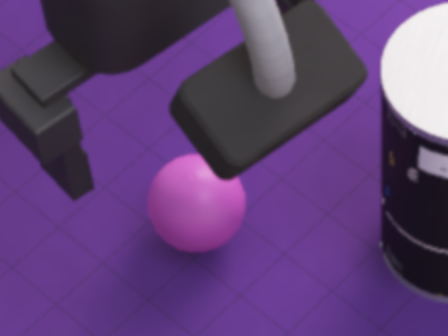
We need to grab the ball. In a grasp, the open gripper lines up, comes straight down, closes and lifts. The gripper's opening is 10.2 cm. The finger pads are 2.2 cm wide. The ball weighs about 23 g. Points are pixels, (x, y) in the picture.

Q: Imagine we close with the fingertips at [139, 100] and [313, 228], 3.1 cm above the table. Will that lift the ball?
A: No.
